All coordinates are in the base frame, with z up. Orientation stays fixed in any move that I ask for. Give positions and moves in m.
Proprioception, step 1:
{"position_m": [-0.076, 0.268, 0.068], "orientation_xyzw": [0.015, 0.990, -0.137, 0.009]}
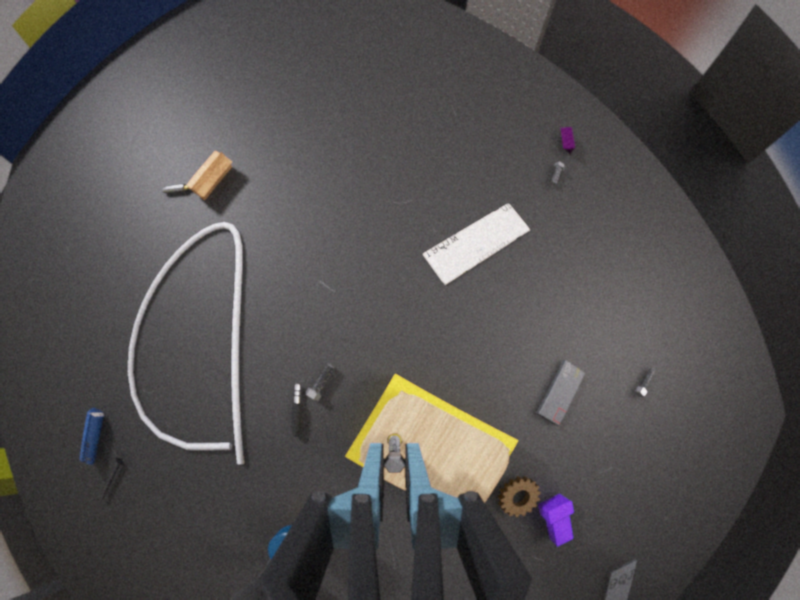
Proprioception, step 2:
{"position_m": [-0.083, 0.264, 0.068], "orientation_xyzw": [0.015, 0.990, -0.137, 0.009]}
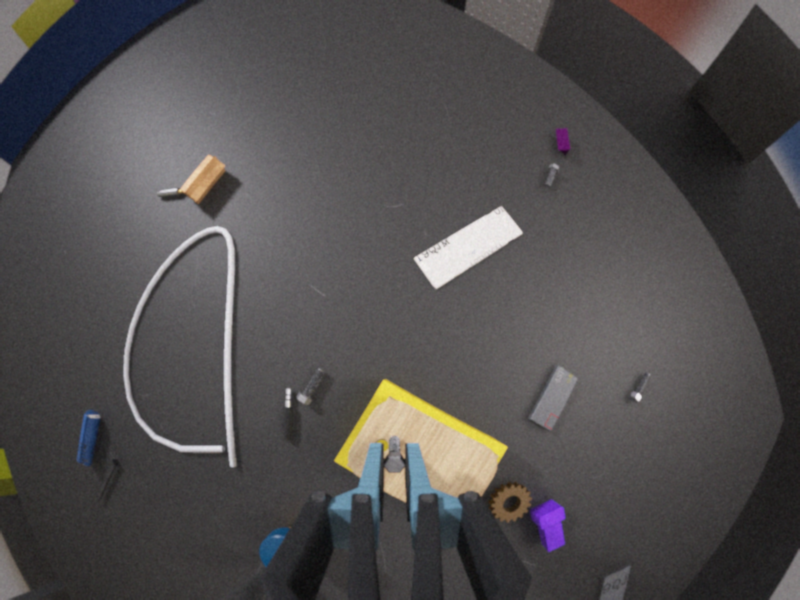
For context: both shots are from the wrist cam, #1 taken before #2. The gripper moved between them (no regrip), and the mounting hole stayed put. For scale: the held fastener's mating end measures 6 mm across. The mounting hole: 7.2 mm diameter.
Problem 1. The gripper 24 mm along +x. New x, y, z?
[-0.059, 0.264, 0.068]
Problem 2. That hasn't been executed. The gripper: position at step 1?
[-0.076, 0.268, 0.068]
